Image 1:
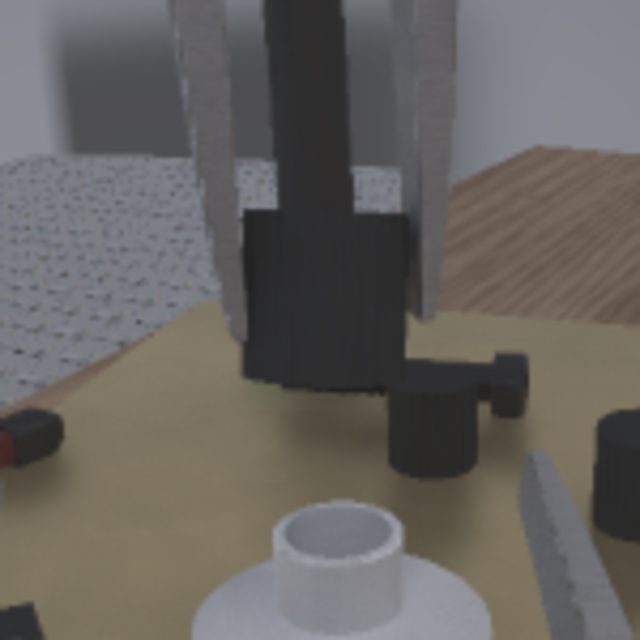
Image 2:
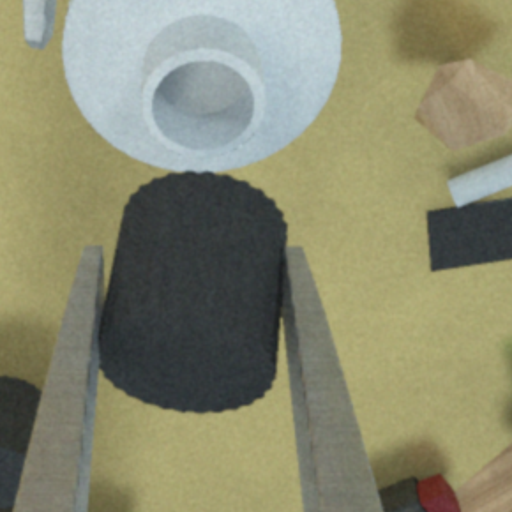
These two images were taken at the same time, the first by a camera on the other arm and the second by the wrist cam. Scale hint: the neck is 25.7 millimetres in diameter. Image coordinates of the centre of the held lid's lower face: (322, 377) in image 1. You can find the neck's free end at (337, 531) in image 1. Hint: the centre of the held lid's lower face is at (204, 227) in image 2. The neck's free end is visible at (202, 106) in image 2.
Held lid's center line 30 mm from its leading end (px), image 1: (326, 219)
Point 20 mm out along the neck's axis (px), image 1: (334, 436)
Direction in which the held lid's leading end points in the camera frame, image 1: [-0.02, 0.98, 0.20]
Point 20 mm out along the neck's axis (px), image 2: (204, 160)
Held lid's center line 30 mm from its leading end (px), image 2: (185, 360)
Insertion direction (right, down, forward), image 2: [0.02, -0.63, 0.78]
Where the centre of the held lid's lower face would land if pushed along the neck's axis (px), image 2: (201, 146)
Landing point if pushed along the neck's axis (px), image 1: (328, 508)
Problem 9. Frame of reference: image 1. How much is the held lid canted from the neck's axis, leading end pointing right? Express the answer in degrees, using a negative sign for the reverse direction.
-5
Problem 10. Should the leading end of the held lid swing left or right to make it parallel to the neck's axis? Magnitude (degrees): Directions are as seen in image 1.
Right, 5 degrees
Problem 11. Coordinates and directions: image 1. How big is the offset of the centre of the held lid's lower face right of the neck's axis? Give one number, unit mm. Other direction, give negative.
-2
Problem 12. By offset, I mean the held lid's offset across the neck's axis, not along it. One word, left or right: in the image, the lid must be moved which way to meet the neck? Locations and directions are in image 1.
right
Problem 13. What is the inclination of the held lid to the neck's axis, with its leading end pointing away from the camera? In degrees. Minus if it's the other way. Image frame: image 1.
-14
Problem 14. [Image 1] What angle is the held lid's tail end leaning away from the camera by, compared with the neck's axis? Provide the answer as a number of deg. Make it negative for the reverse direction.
14
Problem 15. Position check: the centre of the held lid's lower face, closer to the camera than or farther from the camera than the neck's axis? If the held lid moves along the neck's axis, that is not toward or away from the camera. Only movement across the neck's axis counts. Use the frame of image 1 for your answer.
Farther
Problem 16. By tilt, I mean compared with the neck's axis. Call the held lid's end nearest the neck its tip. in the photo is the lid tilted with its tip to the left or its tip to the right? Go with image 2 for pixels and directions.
right
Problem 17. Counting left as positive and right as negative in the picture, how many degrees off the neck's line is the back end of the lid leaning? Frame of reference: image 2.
8°
